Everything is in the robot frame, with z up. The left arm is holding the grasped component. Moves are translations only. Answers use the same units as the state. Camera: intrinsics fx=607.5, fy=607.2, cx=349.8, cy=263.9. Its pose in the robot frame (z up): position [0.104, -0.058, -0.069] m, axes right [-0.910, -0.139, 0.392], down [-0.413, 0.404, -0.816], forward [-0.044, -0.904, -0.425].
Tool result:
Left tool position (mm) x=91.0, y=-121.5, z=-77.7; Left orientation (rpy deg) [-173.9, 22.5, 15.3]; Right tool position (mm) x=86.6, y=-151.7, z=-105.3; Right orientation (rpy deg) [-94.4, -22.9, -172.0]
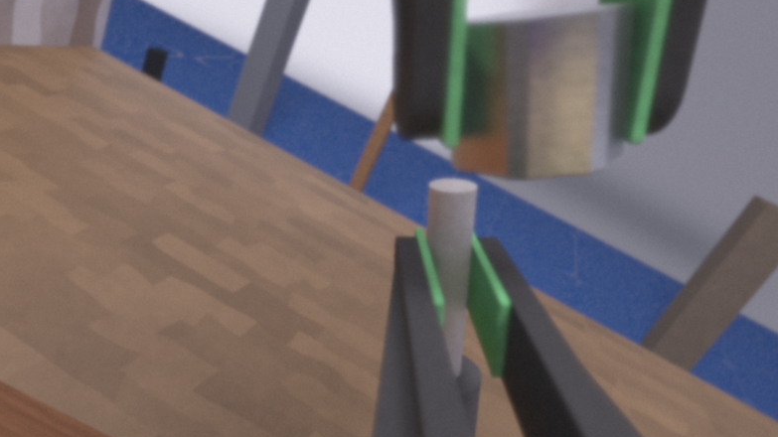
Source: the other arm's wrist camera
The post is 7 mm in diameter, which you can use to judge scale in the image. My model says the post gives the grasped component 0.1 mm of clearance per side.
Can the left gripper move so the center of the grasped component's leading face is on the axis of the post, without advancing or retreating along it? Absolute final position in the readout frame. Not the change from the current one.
x=97.4, y=-145.7, z=-80.4
